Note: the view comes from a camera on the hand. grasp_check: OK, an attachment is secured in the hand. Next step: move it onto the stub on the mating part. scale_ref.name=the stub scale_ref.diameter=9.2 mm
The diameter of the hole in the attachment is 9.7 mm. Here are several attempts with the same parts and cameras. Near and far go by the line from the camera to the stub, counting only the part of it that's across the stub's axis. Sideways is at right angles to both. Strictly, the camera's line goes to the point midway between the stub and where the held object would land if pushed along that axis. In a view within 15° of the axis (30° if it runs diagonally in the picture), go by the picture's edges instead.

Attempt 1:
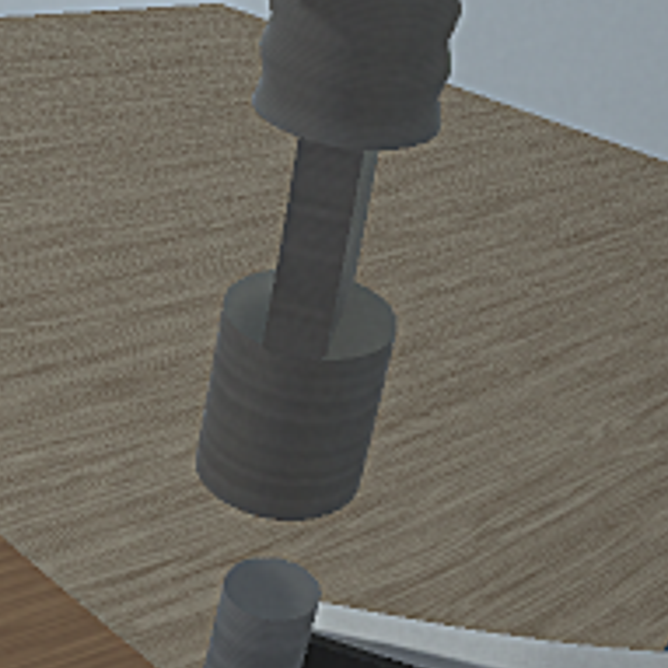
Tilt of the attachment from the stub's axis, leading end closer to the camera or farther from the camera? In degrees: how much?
0 deg

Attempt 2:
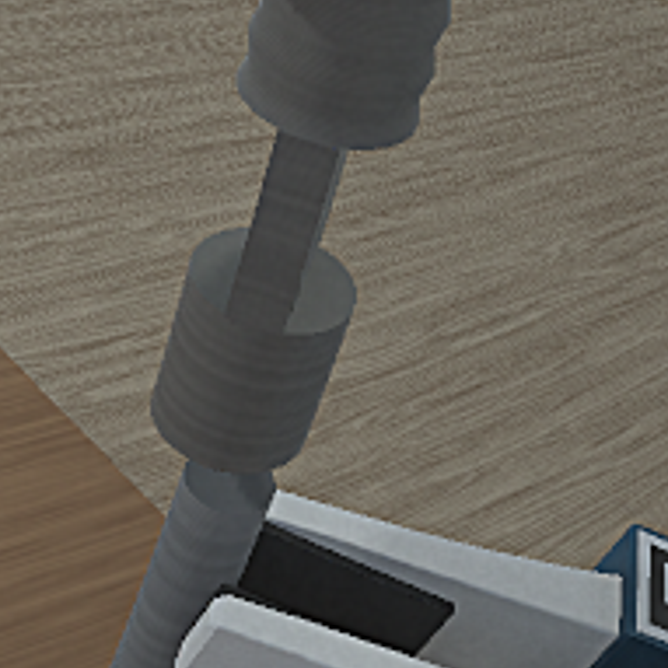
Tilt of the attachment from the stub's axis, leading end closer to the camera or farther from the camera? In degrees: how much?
Closer, 1 deg

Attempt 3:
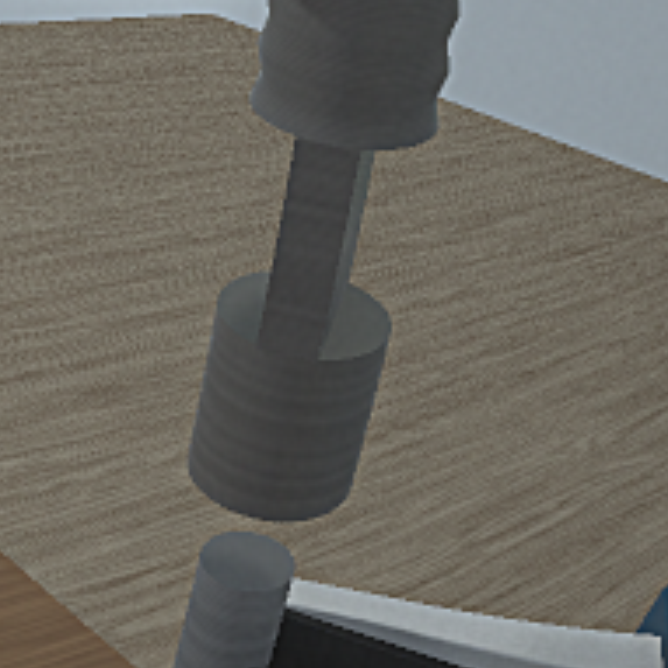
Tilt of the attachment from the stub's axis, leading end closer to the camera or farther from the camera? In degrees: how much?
0 deg

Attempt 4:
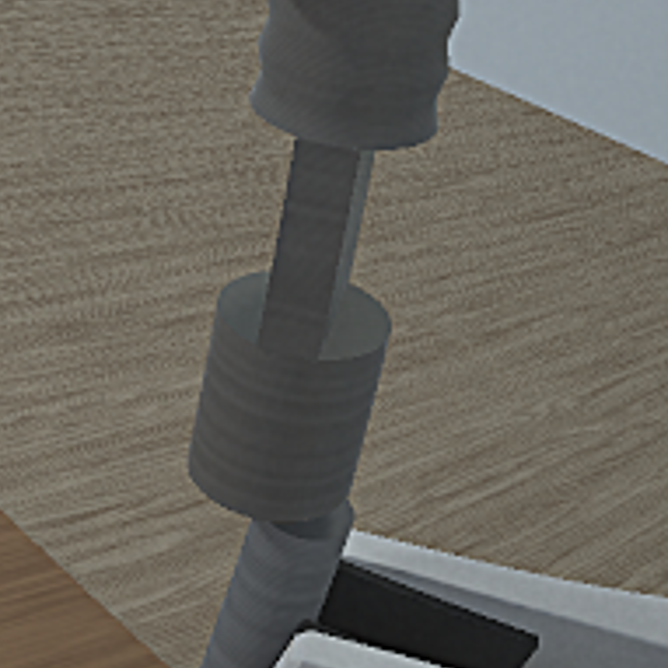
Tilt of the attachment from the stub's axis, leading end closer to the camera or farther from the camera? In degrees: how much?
Closer, 1 deg

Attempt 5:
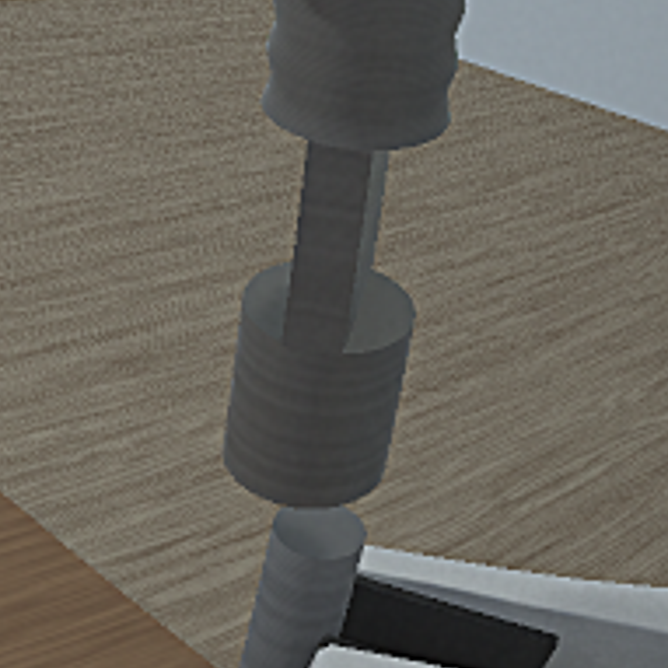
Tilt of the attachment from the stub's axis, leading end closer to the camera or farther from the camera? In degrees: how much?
Farther, 2 deg
